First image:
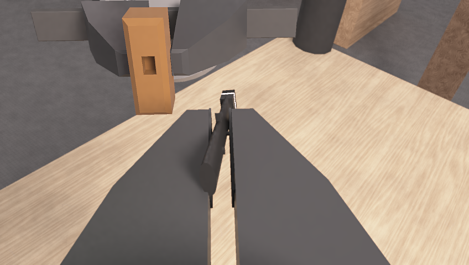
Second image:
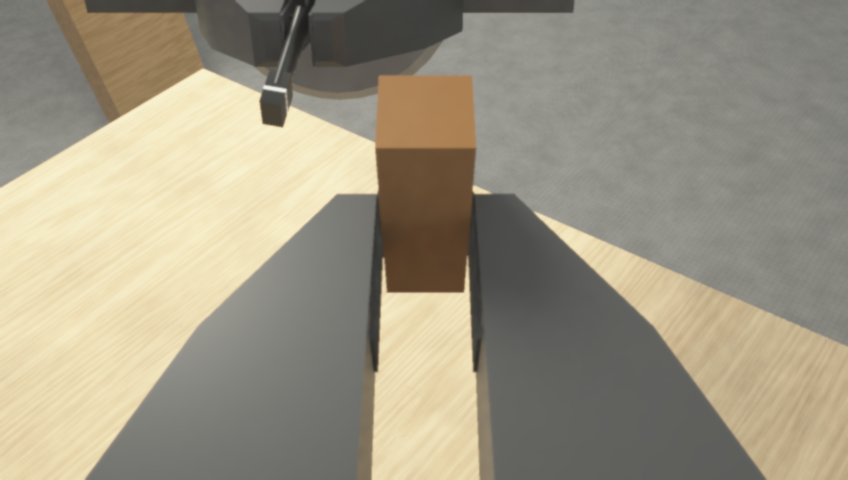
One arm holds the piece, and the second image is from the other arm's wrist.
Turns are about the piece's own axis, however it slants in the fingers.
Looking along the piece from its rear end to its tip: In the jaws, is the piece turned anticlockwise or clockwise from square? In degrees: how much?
6° anticlockwise
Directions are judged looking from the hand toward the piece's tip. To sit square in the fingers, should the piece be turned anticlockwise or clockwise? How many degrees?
6° clockwise
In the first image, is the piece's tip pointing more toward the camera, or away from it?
away
